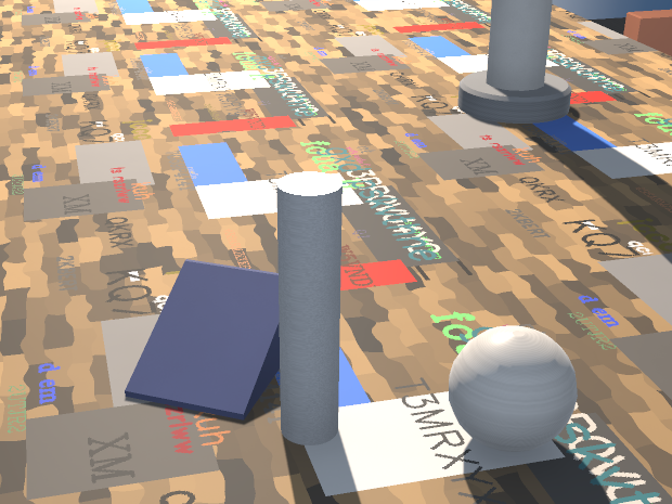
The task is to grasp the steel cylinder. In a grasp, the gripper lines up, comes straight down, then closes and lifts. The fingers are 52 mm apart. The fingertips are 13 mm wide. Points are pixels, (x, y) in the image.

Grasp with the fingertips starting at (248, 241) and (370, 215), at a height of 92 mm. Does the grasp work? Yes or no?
Yes
